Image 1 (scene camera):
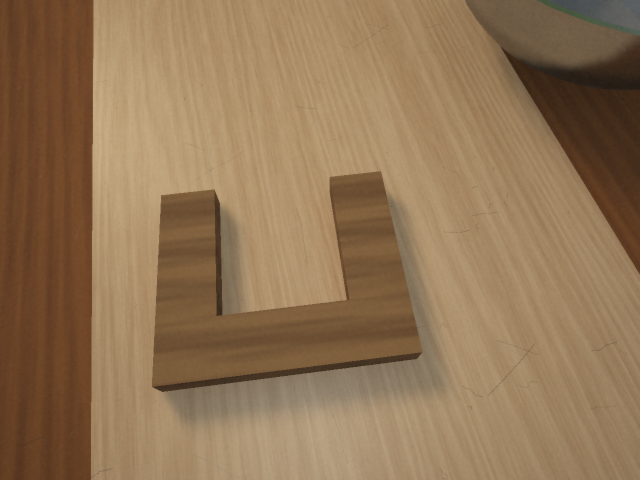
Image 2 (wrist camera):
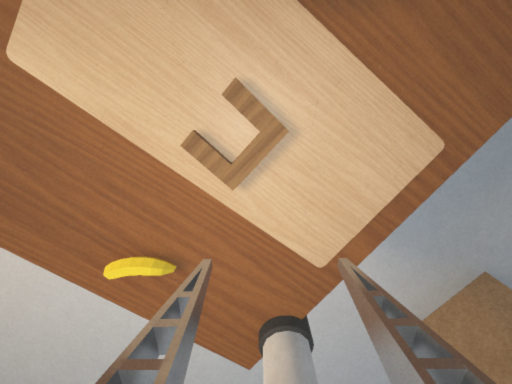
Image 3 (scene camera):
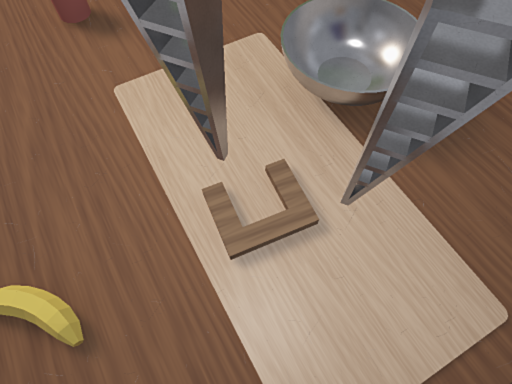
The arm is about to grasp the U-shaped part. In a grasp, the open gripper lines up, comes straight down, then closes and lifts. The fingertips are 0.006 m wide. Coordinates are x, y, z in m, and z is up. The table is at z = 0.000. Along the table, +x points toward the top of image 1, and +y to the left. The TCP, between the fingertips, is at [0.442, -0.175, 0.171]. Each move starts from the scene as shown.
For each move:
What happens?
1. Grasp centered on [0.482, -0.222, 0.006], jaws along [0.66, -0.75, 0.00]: It slips out as the fingers close.
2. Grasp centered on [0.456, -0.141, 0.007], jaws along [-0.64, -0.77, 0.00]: A finger catches its edge, and pushes it aside.
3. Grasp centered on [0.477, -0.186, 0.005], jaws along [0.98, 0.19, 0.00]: It's held firmly, and lifts cleanly.
